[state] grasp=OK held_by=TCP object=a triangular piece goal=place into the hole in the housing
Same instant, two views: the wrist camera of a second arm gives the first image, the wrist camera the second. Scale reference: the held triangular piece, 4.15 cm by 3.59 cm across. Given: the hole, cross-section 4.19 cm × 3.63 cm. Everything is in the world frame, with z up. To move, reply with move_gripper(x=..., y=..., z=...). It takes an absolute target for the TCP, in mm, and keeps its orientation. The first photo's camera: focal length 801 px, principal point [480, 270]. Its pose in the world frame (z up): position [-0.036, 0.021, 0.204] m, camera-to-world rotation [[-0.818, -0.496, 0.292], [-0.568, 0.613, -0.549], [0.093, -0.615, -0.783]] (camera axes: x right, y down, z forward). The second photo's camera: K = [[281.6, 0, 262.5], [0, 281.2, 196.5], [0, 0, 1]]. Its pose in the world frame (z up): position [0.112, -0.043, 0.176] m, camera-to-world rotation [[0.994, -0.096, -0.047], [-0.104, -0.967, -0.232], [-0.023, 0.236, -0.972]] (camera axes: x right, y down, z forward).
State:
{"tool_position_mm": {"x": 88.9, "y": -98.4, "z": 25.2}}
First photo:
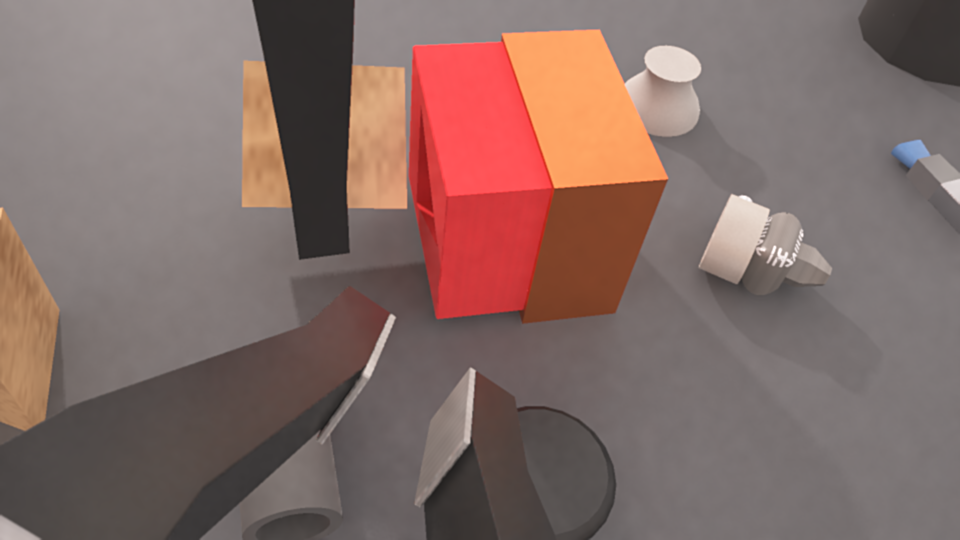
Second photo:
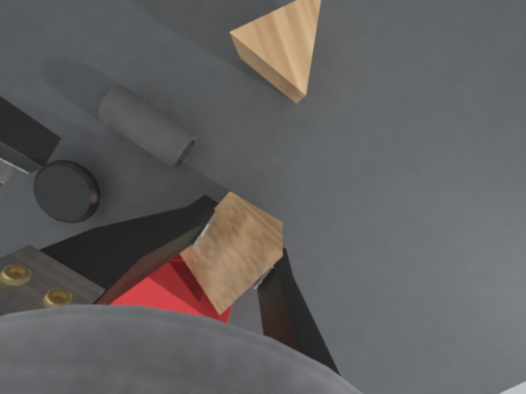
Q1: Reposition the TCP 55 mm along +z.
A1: move_gripper(x=88.9, y=-98.4, z=80.2)

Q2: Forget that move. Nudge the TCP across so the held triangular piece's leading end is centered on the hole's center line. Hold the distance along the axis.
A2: move_gripper(x=80.7, y=-90.4, z=21.5)
